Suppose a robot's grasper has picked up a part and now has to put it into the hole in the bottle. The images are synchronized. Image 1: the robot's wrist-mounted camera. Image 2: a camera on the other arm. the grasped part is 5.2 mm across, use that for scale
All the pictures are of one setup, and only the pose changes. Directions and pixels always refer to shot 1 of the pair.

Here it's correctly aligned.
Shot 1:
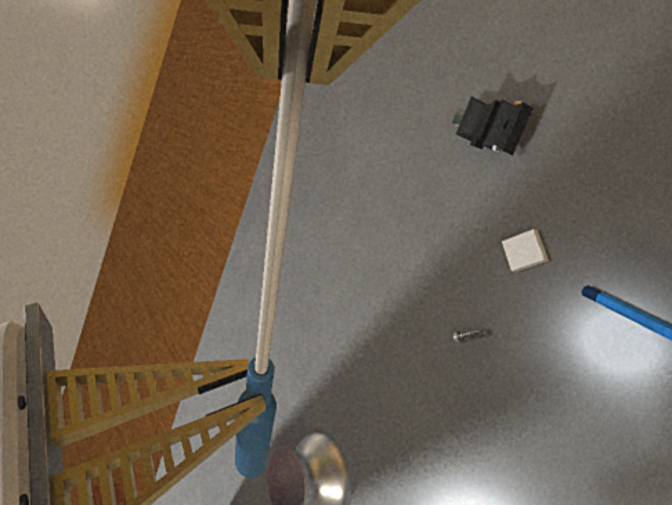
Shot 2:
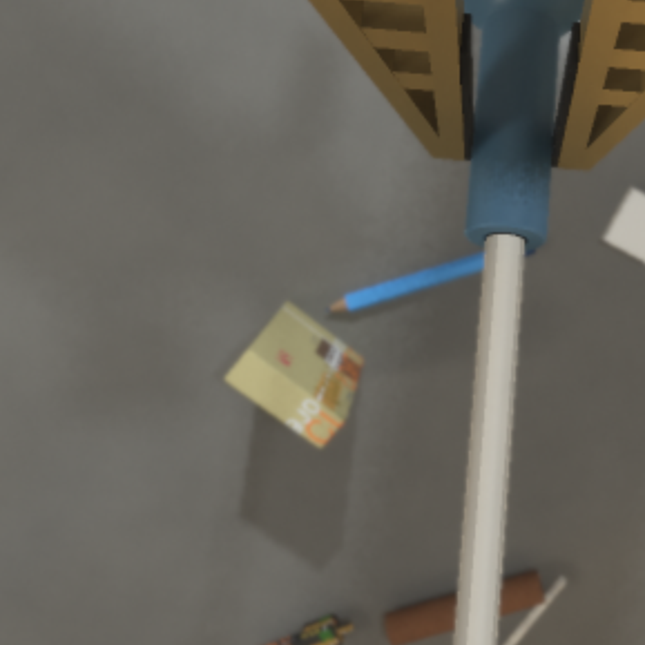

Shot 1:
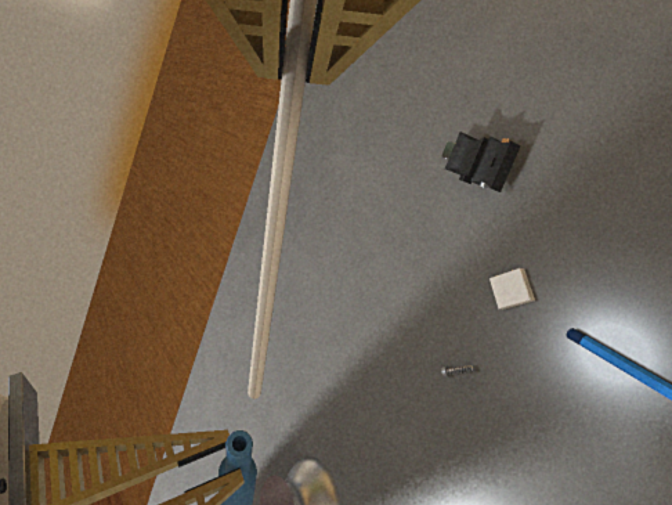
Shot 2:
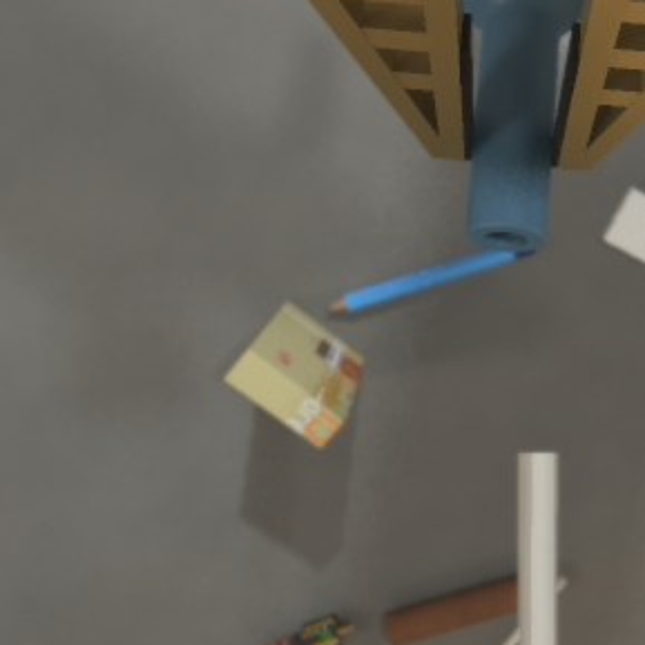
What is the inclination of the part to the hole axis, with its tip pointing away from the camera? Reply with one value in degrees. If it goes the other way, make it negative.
-4

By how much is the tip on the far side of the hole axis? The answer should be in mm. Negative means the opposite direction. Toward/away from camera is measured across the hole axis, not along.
9

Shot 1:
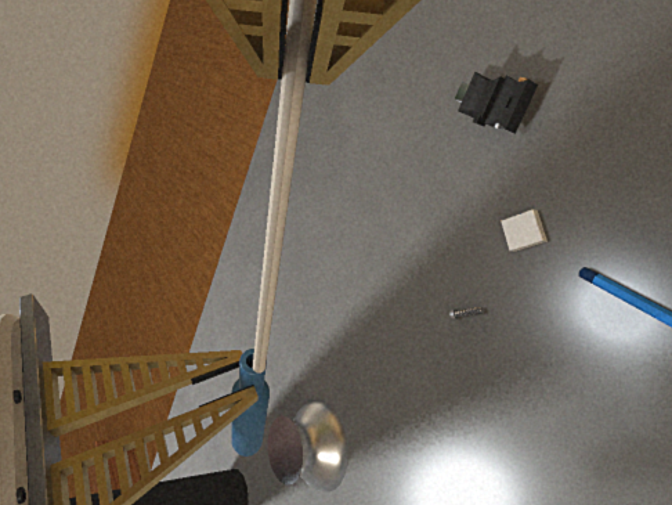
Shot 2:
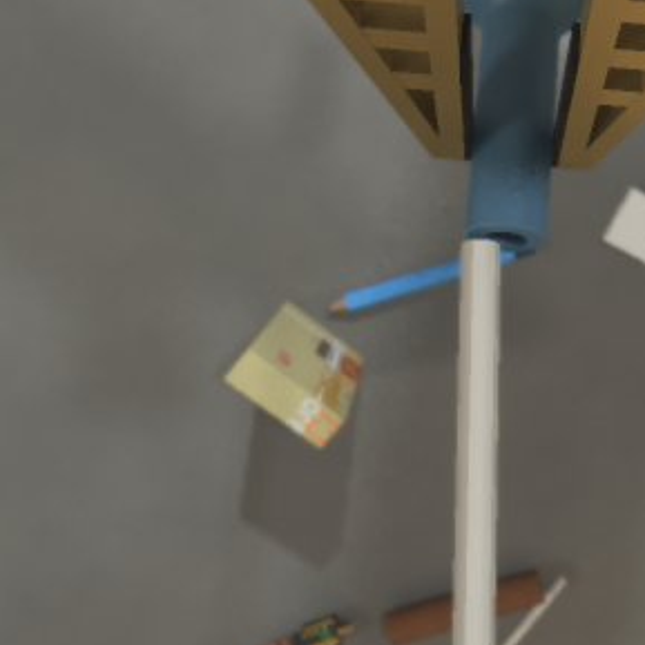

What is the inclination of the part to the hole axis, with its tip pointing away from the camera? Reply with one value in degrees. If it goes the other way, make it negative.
-4

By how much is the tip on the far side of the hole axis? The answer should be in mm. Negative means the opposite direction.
-2

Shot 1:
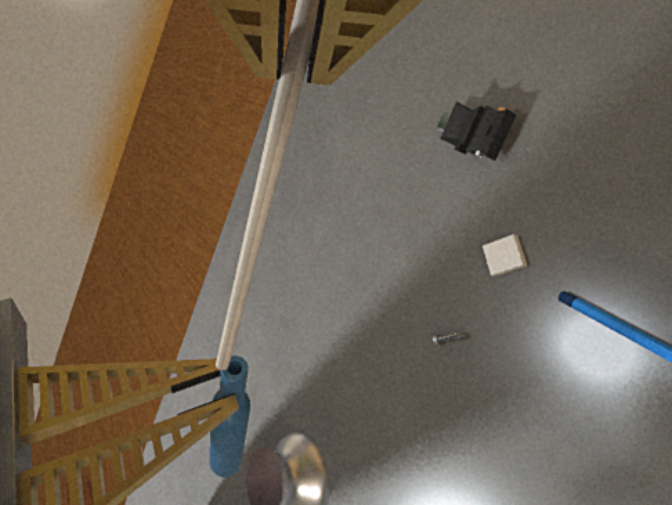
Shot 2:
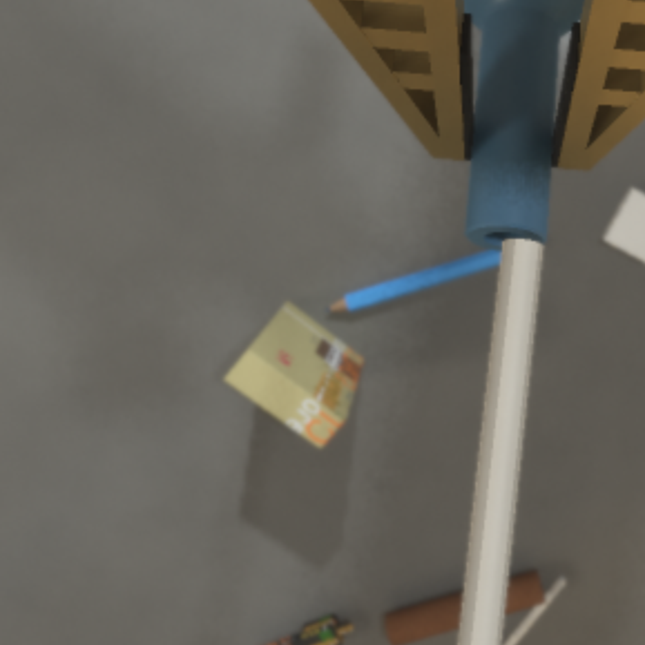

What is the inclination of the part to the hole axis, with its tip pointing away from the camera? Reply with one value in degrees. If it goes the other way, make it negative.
0

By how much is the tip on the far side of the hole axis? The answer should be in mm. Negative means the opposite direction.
0
